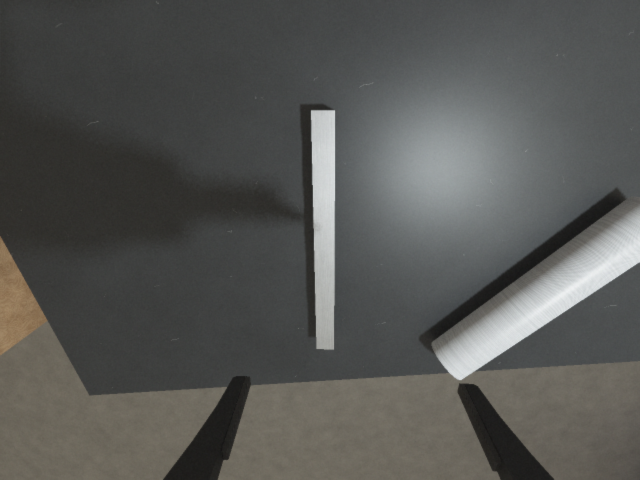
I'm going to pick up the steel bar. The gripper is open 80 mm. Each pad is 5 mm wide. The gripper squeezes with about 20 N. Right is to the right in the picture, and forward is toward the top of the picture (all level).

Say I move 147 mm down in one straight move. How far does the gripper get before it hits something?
All the way

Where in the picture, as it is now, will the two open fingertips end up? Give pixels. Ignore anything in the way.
(293, 237) and (391, 239)
